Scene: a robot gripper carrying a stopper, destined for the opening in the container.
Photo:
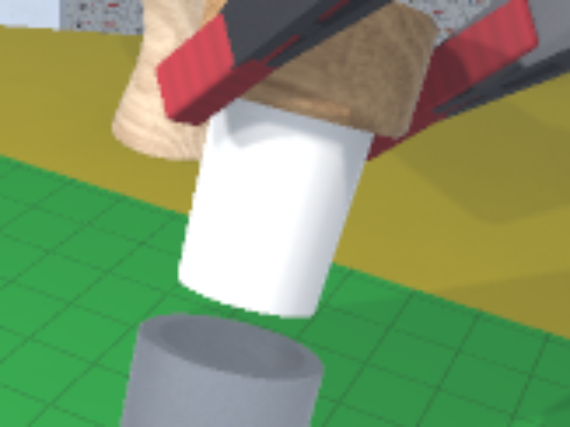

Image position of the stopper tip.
[246, 293]
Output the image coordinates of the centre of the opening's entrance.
[232, 344]
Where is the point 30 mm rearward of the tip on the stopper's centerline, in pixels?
[304, 77]
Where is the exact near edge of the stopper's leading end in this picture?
[243, 308]
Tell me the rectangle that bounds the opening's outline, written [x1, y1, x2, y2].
[158, 319, 305, 372]
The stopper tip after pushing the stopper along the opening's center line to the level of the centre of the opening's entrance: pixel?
[233, 347]
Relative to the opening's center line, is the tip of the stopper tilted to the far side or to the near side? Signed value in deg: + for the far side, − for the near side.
-2
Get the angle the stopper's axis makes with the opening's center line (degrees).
3°
